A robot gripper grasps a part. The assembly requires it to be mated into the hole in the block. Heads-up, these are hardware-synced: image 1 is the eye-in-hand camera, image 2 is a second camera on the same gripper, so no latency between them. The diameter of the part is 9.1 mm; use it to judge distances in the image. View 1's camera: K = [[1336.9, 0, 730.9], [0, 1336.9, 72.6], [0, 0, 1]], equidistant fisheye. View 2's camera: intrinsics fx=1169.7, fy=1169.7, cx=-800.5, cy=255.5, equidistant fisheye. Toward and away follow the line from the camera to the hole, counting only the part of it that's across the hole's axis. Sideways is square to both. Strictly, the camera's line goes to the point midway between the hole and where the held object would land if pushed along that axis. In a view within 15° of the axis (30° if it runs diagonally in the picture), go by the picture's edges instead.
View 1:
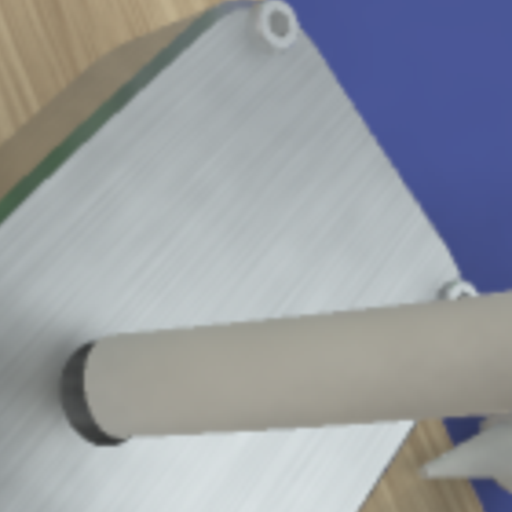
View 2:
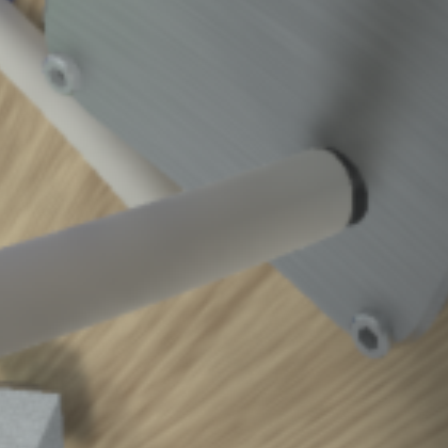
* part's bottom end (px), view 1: (117,386)
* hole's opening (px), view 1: (104,393)
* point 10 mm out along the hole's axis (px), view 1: (166,388)
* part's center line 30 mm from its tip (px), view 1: (418,361)
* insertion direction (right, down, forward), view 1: [-0.85, 0.21, 0.49]
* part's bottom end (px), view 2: (322,191)
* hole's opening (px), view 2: (334,186)
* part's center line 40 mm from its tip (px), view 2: (58,283)
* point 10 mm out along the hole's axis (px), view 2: (289,237)
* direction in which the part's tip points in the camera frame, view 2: [0.97, -0.23, -0.10]
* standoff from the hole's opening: 1.6 mm
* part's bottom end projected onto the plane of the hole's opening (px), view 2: (329,184)
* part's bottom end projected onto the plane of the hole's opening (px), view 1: (107,386)
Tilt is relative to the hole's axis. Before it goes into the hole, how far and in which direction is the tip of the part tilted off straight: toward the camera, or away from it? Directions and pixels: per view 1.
18.8° toward the camera
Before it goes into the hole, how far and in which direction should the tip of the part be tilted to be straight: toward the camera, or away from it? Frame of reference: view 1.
18.8° away from the camera
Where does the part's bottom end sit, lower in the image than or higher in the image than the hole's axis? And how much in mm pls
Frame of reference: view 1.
higher, 0.6 mm
